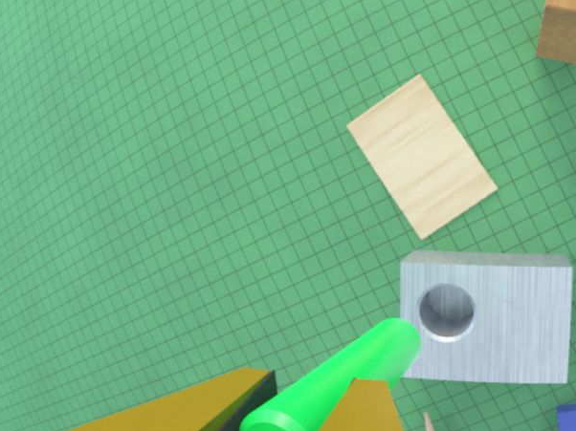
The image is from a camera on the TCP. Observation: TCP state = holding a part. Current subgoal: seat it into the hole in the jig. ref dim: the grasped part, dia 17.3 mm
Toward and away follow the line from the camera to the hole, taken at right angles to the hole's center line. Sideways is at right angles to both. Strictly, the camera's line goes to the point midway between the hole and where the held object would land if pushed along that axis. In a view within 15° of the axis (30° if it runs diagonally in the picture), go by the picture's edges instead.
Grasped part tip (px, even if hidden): (398, 341)
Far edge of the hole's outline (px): (433, 335)
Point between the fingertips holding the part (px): (316, 402)
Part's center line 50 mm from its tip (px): (345, 389)
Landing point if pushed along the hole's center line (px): (412, 318)
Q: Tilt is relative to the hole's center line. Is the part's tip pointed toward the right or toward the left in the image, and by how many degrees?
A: Toward the right, 5°
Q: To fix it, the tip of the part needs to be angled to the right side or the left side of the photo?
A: It needs to be angled to the left side.
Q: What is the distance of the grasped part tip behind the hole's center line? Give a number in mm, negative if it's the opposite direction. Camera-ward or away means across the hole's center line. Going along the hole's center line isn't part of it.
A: 8.4
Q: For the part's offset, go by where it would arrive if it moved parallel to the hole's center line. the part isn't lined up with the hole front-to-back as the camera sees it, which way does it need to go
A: forward, toward the camera
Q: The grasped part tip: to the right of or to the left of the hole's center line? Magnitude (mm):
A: Left, 10.0 mm
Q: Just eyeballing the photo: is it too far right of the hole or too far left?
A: It's too far left.
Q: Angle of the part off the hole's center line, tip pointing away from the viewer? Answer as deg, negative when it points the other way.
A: 1
